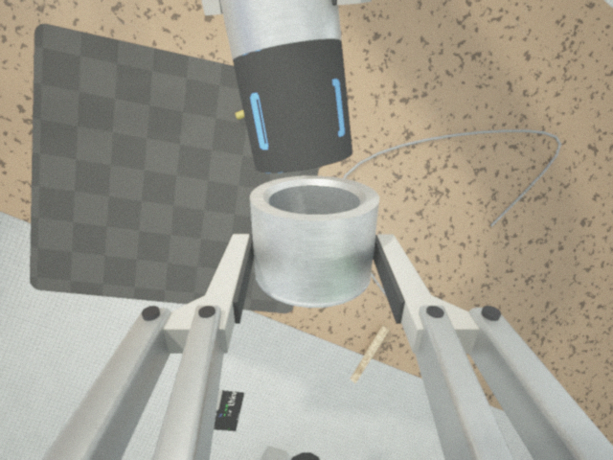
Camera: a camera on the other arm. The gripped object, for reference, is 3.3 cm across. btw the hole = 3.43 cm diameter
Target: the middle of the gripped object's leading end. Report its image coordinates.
(303, 161)

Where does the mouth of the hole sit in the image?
(314, 194)

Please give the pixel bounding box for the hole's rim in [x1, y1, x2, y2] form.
[268, 180, 360, 212]

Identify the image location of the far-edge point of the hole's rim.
(313, 180)

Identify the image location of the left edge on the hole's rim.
(268, 194)

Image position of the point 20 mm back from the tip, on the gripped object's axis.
(293, 97)

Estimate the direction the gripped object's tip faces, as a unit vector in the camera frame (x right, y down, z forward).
[0.16, 0.92, 0.37]

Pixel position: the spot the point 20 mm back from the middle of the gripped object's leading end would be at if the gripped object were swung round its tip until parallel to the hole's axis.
(304, 97)

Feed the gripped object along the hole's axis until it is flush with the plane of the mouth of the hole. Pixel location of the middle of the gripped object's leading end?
(303, 201)

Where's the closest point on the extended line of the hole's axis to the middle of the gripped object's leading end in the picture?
(315, 156)

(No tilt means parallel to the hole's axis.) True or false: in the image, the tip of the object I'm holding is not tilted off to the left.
True

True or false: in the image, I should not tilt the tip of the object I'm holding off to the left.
False

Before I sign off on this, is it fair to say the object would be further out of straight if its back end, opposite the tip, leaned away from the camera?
Yes

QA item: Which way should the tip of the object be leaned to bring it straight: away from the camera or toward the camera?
The tip should be leaned 4° away from the camera.

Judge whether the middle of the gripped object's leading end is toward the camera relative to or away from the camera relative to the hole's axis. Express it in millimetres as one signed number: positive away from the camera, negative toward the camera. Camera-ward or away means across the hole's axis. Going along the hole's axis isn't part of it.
-6.8

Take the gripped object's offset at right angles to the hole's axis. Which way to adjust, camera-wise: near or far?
Far.
